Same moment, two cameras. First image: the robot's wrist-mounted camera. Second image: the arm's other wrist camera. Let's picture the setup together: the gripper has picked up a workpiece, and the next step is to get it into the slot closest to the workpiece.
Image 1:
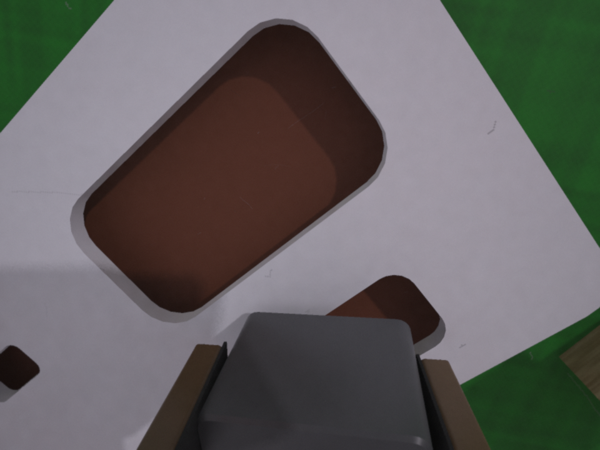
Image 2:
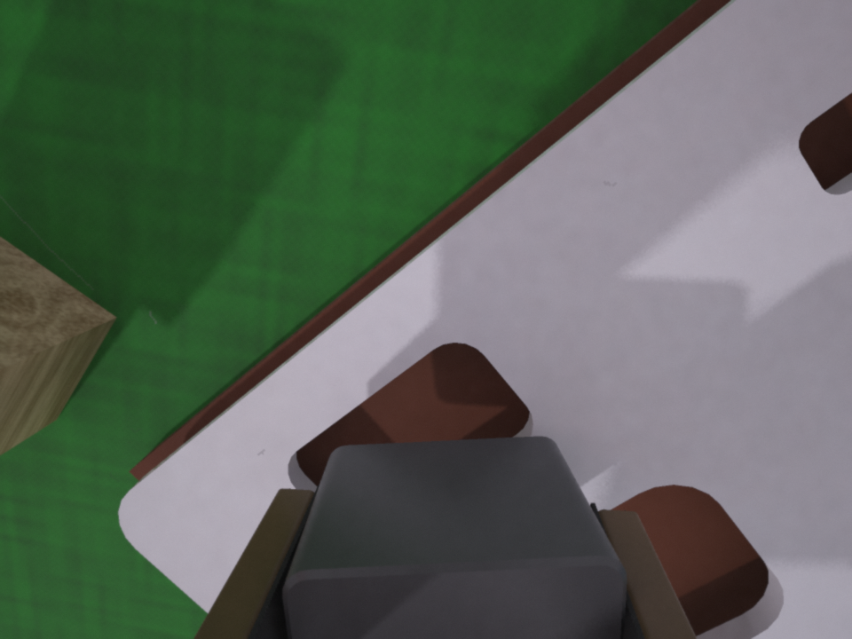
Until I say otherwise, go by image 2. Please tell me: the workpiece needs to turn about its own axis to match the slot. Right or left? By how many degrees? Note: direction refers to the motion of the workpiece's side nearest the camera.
36.7 degrees left

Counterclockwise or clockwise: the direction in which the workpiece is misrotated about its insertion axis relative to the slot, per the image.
clockwise

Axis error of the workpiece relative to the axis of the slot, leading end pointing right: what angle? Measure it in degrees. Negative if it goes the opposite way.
-4.5

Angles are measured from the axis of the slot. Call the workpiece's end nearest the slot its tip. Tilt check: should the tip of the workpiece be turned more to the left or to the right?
right

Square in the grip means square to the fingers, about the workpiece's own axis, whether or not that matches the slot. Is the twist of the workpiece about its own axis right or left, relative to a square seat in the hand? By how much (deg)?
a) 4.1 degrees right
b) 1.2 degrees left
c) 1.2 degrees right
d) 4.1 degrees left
d

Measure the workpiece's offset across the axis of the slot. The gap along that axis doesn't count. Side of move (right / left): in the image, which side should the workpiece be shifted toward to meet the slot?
Left

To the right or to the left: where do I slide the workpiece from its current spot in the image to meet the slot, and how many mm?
To the left, 7.5 mm

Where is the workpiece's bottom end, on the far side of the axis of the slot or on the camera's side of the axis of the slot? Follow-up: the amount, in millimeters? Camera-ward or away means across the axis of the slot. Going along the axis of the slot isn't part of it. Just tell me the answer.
2.9 mm to the far side

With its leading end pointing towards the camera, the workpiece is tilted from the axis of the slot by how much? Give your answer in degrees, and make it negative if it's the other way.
-4.7

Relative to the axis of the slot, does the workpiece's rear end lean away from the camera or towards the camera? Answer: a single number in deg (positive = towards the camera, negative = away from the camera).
+4.7
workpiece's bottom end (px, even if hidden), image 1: (326, 344)
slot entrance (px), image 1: (354, 347)
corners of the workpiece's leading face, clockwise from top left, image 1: (249, 312), (407, 320), (404, 377), (256, 365)
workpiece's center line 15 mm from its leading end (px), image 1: (318, 396)
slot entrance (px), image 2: (405, 449)
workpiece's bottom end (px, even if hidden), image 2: (445, 487)
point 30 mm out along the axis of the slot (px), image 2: (375, 591)
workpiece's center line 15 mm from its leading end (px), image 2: (450, 548)
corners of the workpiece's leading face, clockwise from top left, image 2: (331, 447), (554, 437), (553, 524), (340, 534)
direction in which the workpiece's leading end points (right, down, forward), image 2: [-0.01, -0.23, 0.97]
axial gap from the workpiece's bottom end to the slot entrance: 4.7 mm
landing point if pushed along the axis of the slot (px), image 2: (446, 470)
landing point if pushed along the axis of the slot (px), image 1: (326, 332)

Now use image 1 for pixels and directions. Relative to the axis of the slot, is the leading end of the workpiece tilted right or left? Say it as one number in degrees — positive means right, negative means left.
+5.4

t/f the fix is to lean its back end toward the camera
true

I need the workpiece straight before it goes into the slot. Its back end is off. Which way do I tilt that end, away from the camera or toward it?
Toward the camera.

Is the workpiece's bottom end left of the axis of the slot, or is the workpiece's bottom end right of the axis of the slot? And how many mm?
6.8 mm left

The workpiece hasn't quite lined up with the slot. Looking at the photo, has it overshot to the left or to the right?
It has overshot to the left.
